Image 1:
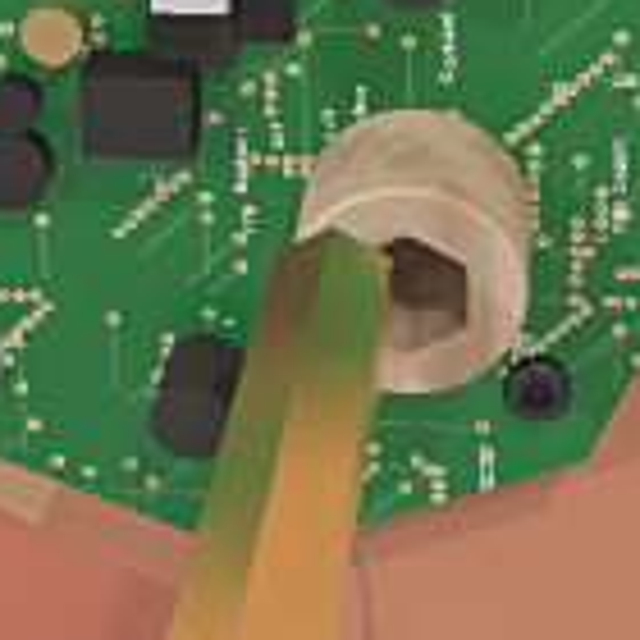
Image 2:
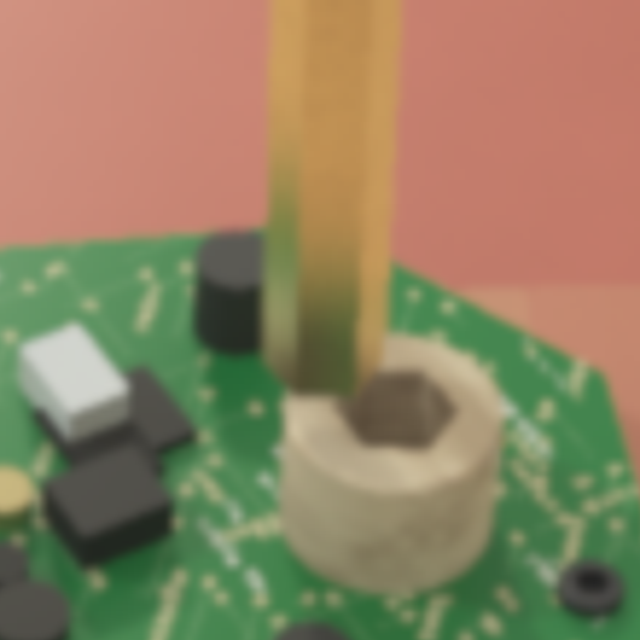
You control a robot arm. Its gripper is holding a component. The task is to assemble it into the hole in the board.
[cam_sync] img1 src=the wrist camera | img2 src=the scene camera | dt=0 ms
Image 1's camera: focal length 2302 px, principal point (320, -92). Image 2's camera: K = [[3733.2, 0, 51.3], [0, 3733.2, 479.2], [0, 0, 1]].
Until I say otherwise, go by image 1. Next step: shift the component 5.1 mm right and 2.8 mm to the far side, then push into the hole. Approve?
Yes. It's already straight, so go ahead.
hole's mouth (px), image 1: (406, 295)
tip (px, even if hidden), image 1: (334, 281)
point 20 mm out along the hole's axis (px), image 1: (387, 465)
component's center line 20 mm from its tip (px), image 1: (296, 447)
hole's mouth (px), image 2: (395, 408)
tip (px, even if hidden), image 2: (323, 365)
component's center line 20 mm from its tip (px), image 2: (330, 172)
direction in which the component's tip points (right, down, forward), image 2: [0.03, 0.69, 0.73]
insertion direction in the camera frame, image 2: [-0.01, 0.68, 0.74]
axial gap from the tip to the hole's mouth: 4.1 mm
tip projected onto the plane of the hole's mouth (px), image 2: (320, 401)
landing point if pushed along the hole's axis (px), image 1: (339, 250)

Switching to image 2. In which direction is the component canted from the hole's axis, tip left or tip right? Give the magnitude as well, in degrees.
2 deg right

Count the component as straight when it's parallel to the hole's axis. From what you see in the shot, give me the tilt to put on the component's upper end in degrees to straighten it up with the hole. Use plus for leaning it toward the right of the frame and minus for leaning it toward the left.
2°

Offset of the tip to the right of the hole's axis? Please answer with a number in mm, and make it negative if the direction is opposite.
-5.9

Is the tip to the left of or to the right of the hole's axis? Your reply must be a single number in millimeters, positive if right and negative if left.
-5.9
